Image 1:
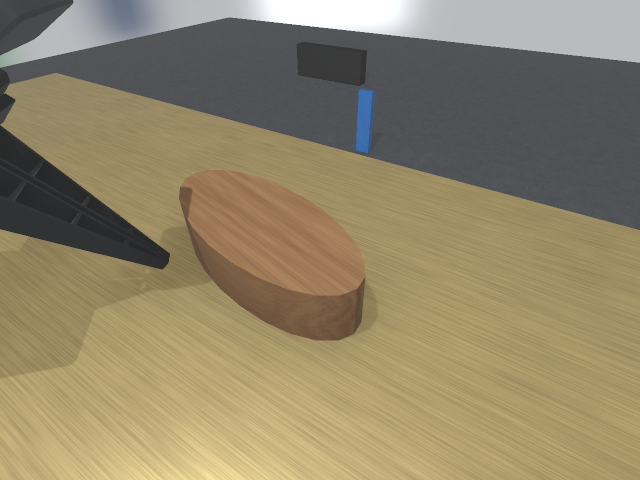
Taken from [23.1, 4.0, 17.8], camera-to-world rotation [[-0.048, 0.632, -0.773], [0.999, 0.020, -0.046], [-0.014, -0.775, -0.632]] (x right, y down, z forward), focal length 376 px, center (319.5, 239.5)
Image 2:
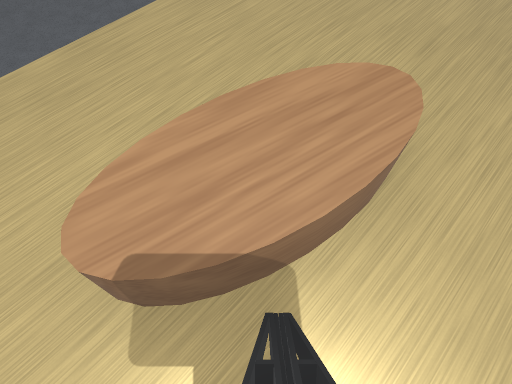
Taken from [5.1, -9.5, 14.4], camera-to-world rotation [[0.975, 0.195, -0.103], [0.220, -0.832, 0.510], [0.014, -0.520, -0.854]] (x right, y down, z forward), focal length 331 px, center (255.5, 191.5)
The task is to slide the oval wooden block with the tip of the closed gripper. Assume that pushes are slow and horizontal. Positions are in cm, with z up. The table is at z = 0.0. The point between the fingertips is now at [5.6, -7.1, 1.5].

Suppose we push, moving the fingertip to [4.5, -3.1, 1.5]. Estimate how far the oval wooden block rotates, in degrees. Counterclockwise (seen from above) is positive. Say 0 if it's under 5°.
0

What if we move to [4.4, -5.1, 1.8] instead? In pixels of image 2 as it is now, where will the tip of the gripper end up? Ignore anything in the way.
[259, 261]
